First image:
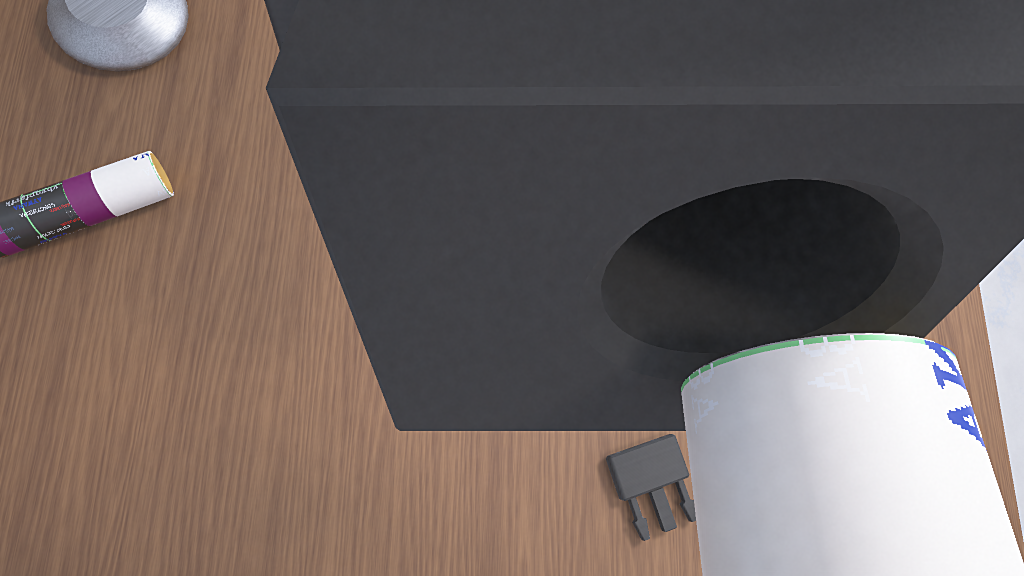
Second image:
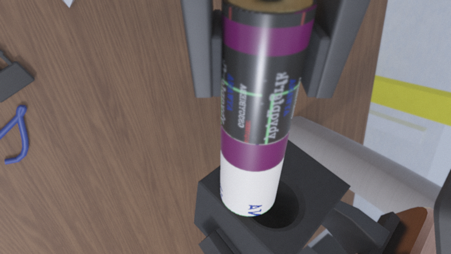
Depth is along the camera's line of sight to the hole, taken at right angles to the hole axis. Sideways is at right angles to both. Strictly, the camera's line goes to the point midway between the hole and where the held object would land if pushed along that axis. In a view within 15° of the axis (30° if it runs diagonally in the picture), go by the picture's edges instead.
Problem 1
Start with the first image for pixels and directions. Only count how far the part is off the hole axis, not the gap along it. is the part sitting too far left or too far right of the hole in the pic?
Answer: too far right
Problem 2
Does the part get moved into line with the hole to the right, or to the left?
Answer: left
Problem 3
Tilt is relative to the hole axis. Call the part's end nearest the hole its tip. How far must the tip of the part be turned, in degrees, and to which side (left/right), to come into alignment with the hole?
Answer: 5 degrees, left
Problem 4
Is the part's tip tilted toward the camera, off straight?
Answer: Yes.
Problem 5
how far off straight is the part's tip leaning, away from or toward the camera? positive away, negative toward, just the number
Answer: -8°
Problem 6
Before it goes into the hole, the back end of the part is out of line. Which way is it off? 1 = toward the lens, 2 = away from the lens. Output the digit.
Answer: 2
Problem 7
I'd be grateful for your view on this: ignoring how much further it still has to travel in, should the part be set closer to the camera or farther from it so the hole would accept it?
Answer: closer
